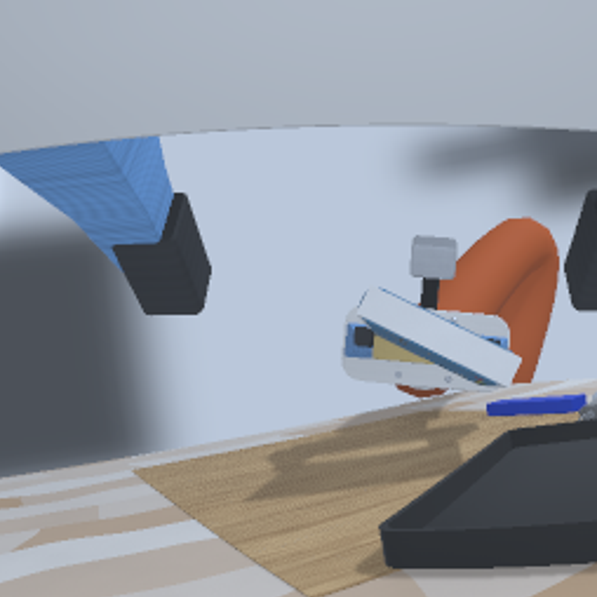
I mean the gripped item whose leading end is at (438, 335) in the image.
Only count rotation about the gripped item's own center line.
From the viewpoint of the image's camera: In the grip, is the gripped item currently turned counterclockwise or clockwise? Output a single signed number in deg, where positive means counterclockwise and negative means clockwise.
-21
